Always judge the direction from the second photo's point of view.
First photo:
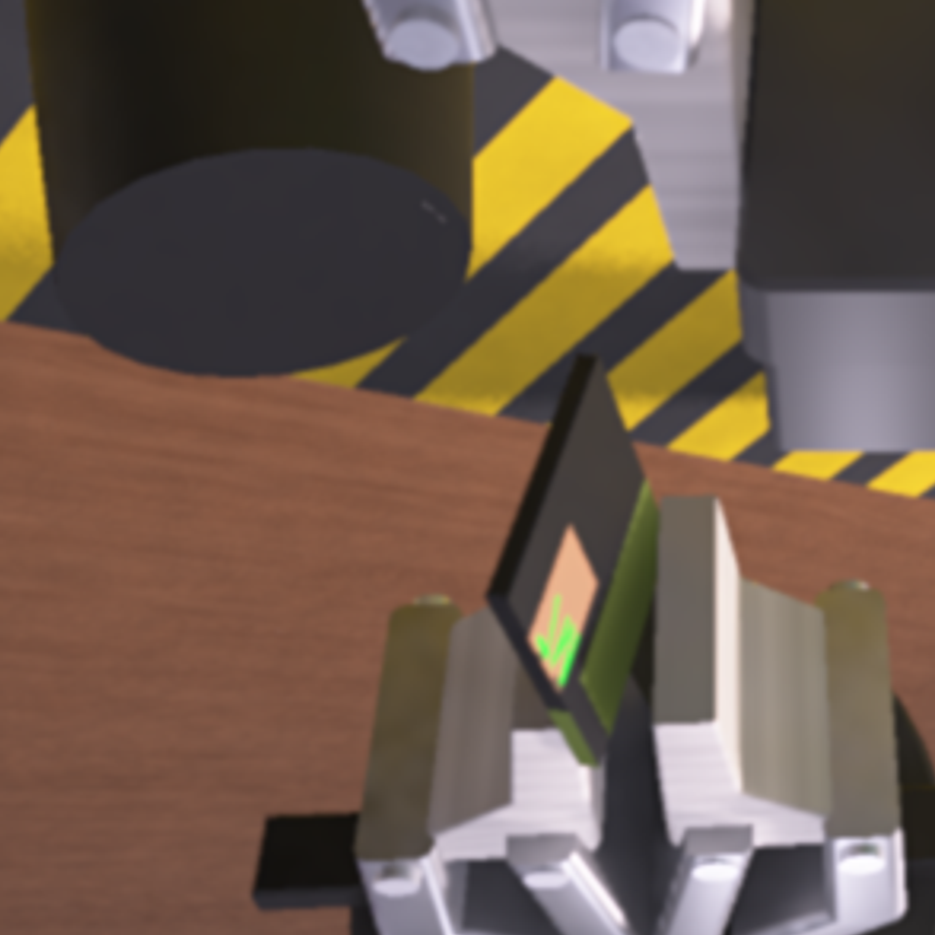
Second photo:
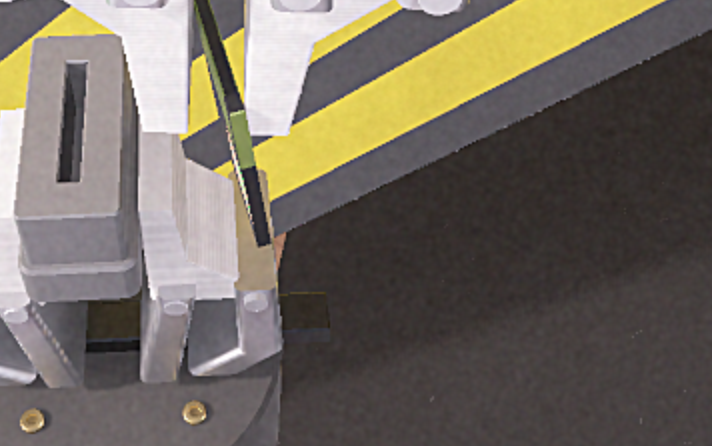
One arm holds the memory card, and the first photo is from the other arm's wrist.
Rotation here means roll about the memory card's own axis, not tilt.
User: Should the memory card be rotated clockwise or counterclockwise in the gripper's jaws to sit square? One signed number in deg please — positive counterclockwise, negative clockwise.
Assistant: -15
